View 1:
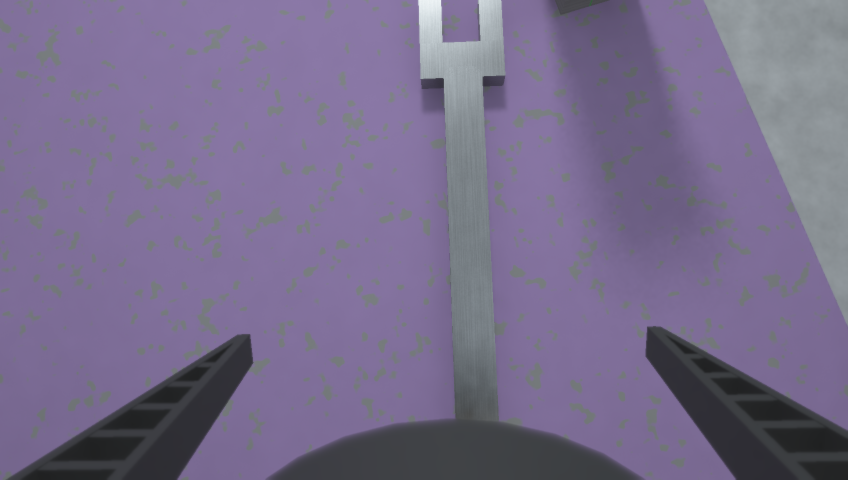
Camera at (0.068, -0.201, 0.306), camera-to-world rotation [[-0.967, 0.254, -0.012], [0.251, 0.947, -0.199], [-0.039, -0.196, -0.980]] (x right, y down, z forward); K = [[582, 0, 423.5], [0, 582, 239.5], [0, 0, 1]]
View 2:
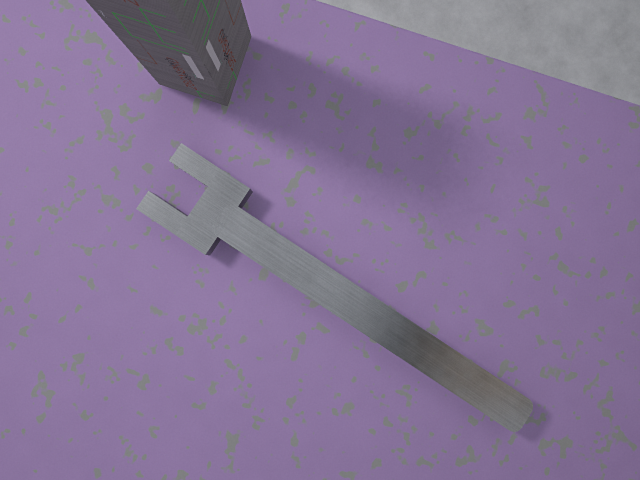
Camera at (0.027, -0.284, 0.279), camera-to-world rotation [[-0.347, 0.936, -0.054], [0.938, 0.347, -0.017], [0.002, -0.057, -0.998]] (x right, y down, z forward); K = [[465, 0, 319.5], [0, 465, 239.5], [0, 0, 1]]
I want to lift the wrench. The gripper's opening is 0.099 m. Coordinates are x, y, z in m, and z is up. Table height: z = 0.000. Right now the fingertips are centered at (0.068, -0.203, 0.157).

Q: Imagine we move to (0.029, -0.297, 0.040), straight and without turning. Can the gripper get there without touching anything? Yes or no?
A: Yes

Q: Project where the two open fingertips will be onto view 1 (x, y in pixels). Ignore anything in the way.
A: (371, 140) and (577, 134)

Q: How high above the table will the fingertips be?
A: 0.040 m

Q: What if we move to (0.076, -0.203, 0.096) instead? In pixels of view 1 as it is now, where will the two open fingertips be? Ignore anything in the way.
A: (285, 356) and (564, 351)

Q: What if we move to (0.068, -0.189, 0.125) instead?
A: (296, 395) and (625, 390)

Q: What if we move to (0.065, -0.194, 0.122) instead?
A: (303, 377) and (626, 372)

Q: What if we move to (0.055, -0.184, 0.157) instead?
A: (314, 411) and (720, 405)
